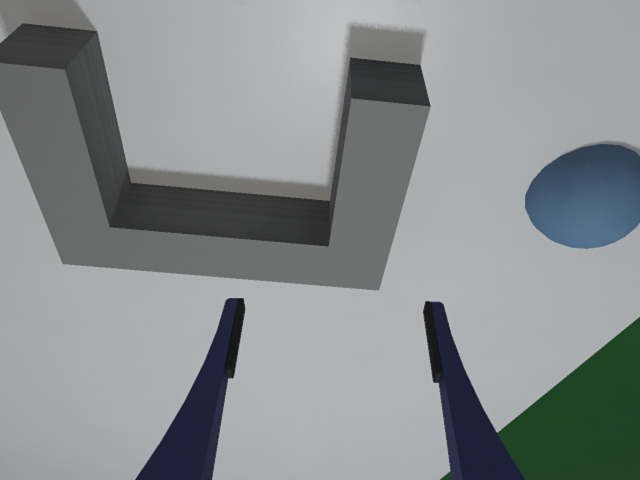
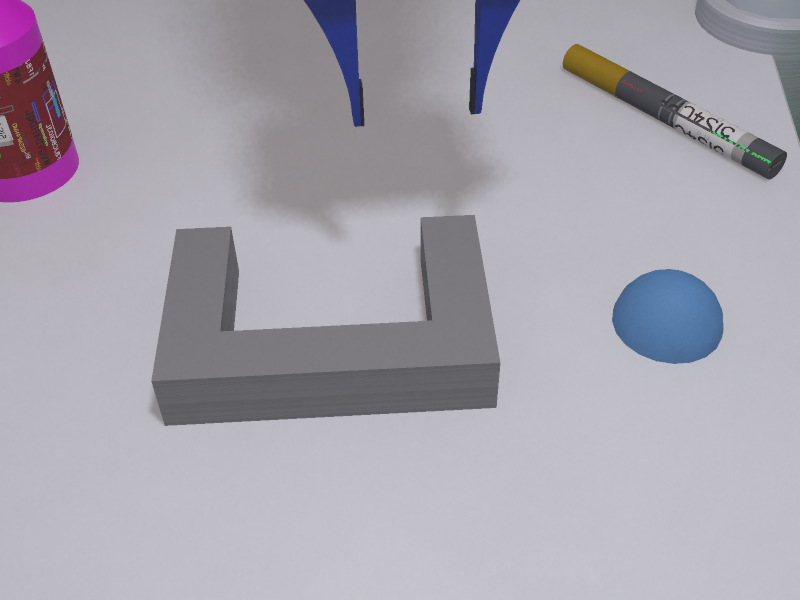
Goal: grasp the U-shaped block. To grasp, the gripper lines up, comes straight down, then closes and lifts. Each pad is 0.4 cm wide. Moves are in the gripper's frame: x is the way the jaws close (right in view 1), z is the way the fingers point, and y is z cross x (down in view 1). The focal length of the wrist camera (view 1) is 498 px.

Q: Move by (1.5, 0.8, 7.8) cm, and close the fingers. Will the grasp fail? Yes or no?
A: No

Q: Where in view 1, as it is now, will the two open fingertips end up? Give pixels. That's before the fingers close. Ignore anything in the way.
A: (318, 144) and (436, 145)
